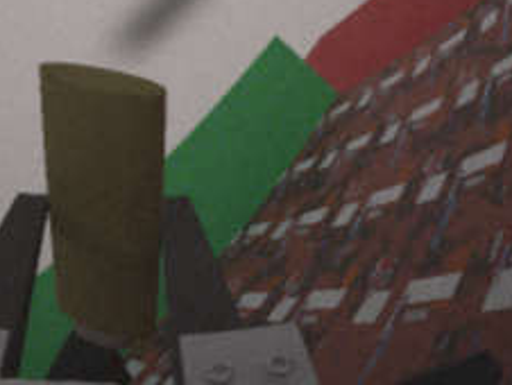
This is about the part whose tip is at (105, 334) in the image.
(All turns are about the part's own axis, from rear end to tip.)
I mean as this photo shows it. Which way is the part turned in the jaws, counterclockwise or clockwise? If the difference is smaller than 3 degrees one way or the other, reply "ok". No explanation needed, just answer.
clockwise
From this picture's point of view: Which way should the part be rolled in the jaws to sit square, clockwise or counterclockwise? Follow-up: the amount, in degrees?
26 degrees counterclockwise
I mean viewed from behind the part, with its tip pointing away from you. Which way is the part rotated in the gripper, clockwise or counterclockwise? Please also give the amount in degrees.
26 degrees clockwise
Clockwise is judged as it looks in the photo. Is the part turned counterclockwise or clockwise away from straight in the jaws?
clockwise
